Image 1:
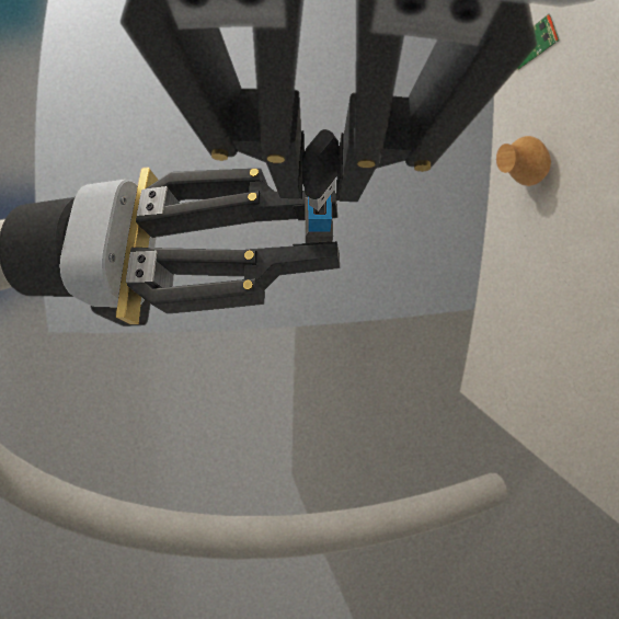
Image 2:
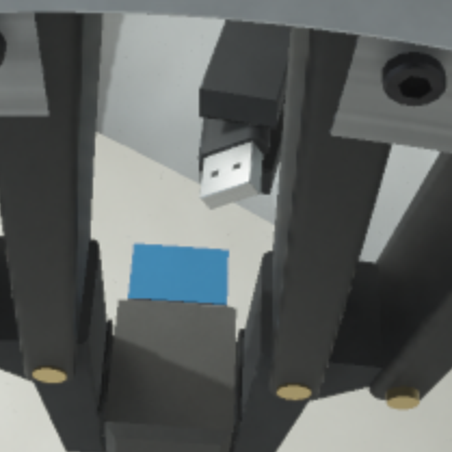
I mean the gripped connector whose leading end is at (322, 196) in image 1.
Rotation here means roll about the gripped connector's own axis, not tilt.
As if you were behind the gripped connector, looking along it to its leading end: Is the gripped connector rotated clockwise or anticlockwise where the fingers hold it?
Clockwise
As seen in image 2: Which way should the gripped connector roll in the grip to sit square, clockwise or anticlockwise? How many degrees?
32 degrees clockwise
